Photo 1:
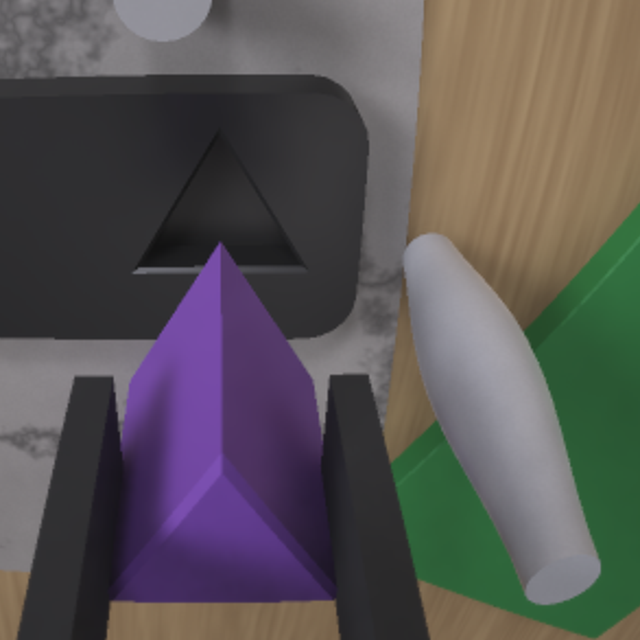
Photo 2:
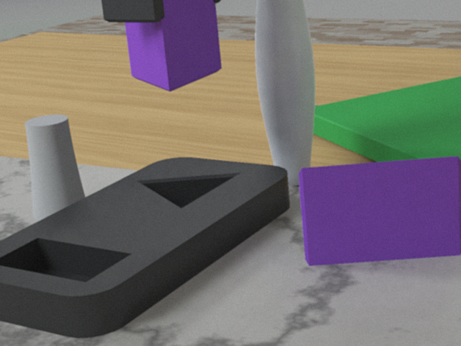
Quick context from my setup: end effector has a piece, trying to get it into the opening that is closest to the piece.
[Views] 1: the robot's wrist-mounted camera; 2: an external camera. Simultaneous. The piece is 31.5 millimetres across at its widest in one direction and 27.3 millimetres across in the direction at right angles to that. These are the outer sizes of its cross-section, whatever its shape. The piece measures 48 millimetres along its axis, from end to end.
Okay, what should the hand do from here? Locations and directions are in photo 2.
It's lined up and straight, so guide it straight in.
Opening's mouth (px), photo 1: x=220, y=227
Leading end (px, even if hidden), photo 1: x=221, y=334
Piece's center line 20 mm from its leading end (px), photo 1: x=221, y=414
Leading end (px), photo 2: x=174, y=80
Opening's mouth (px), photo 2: x=186, y=186
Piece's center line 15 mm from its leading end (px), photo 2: x=169, y=36
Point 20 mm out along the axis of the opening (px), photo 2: x=180, y=131
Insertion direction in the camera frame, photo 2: [0.09, 0.95, 0.31]
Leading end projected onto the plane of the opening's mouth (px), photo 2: x=186, y=186
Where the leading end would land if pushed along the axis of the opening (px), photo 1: x=220, y=227
